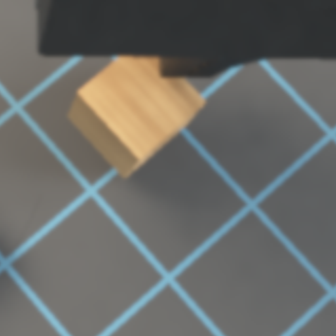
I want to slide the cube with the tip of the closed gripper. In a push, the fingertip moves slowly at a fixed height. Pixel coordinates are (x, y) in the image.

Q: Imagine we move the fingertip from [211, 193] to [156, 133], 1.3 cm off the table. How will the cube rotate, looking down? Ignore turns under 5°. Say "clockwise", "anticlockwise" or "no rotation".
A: no rotation
